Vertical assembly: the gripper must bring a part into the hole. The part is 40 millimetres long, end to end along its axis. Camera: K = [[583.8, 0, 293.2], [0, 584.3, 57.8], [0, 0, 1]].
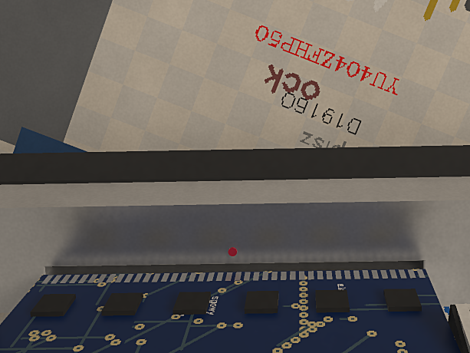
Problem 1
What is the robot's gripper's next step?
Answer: It's lined up and straight, so guide it straight in.
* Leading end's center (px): [233, 274]
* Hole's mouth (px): [233, 269]
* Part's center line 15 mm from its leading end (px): [224, 313]
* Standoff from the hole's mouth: 2.1 mm
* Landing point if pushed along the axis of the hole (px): [234, 270]
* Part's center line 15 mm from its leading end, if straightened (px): [224, 313]
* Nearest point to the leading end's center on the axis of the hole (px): [232, 273]
